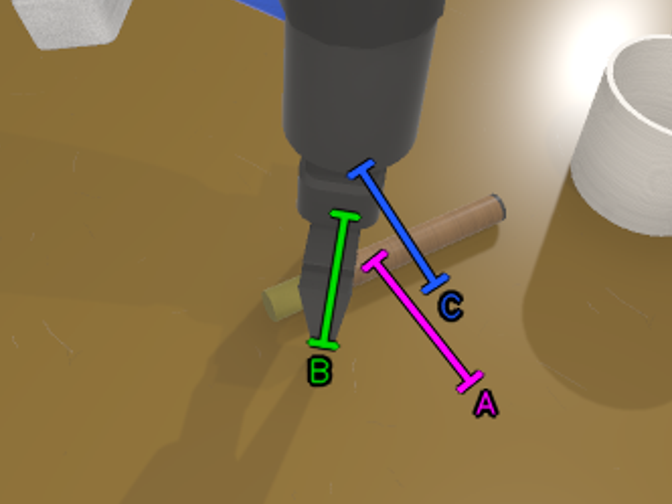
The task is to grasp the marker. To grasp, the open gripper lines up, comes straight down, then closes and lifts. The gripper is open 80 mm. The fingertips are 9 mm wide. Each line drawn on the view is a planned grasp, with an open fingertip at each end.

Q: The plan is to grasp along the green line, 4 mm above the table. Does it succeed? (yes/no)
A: yes
